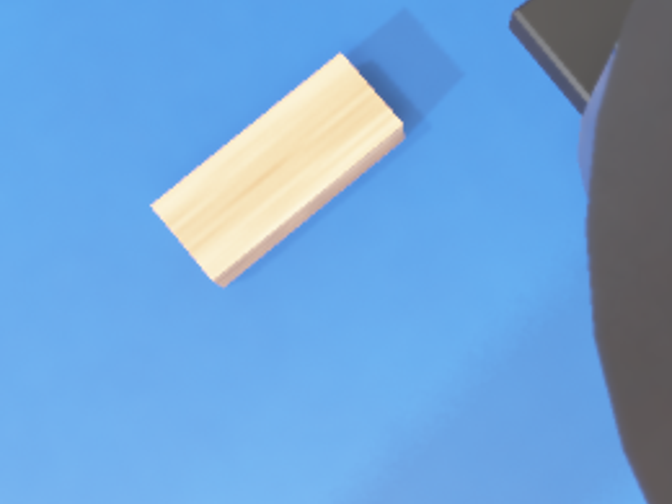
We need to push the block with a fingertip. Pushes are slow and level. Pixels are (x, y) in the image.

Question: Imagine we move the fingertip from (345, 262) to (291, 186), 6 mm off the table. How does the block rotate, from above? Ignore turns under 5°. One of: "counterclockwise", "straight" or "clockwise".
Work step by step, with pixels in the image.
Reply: In the image, it goes mostly up.
The center of mass is at (281, 171).
The push's line passes through the center of mass.
Pushing up, through the center of mass, slides it with almost no turn.
Answer: straight
